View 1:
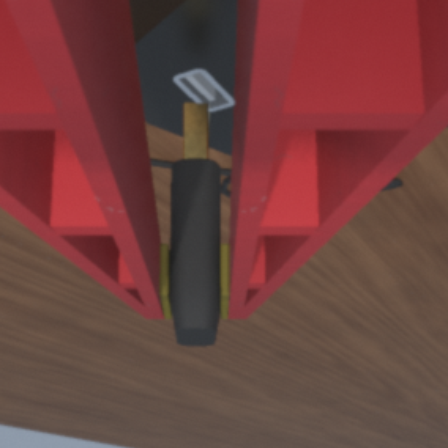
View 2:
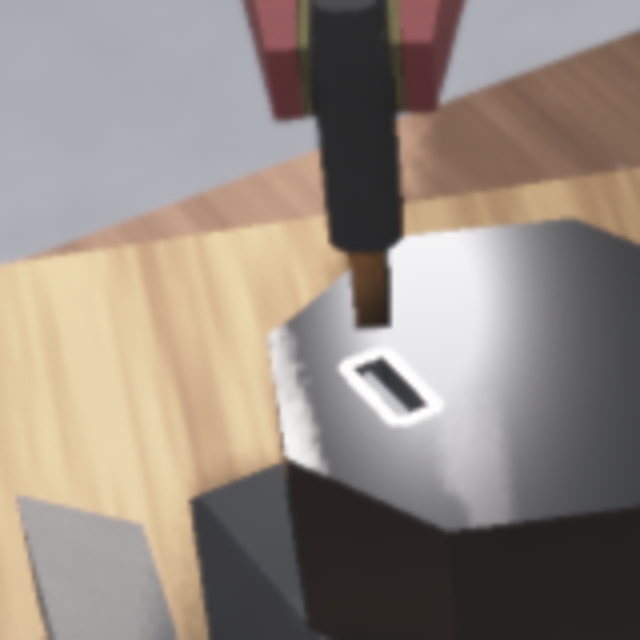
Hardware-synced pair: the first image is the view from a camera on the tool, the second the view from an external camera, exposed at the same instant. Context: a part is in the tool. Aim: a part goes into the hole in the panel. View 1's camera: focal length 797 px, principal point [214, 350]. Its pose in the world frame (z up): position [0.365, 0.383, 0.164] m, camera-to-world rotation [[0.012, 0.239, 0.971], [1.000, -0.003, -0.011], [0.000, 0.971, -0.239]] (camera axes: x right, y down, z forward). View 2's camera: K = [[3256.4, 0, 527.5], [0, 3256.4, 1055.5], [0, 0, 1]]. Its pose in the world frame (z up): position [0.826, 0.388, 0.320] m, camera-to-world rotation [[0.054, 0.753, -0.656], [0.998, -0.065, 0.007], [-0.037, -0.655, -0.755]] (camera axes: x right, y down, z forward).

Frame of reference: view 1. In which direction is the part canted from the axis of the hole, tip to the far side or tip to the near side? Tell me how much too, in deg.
0 deg

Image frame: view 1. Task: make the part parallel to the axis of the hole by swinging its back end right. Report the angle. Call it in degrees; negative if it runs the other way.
0

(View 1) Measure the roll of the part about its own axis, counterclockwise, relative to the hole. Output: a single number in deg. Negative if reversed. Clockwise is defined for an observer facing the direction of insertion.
-29

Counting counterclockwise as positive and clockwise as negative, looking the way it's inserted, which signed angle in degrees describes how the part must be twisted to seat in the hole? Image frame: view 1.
29°

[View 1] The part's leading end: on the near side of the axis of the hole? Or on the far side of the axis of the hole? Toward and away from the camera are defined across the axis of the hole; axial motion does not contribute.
Near side

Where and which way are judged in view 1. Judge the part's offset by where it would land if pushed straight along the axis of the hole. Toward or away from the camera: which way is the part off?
Toward the camera
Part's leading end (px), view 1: [196, 119]
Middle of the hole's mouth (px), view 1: [204, 91]
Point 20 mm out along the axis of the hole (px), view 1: [204, 184]
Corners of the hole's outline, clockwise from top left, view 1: [178, 78], [199, 71], [230, 102], [209, 108]
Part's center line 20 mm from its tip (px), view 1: [196, 217]
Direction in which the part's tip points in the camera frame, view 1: [0.00, -0.97, 0.24]
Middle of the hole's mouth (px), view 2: [391, 386]
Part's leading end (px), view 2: [373, 300]
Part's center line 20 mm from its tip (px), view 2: [360, 156]
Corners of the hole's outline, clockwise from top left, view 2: [349, 367], [383, 354], [433, 406], [398, 420]
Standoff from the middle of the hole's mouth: 9 mm
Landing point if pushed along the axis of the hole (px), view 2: [378, 362]
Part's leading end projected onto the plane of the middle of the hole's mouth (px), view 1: [197, 76]
